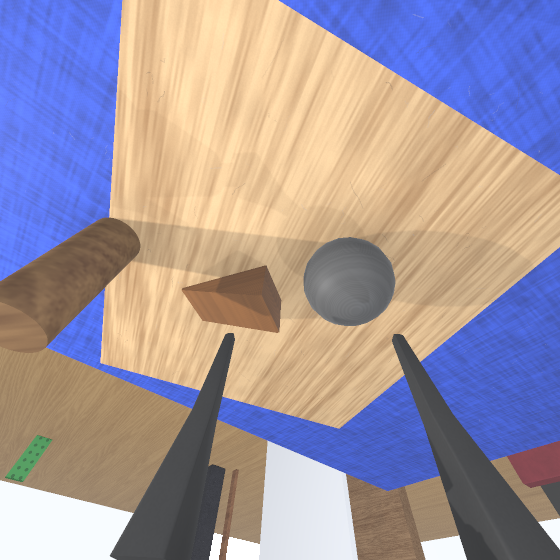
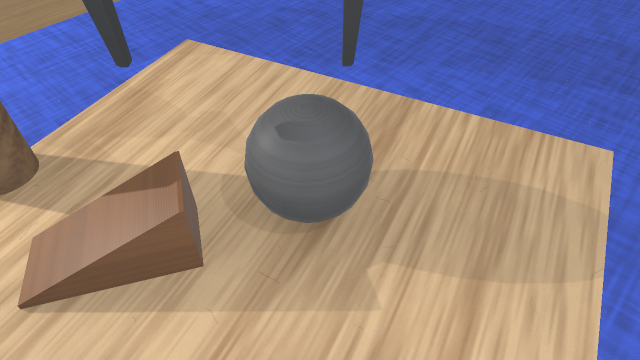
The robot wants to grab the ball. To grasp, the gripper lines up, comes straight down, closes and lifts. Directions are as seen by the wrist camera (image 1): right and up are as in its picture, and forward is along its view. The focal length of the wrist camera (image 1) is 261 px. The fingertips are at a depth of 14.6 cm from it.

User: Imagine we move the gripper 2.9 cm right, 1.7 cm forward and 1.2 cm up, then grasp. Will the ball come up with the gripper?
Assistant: No
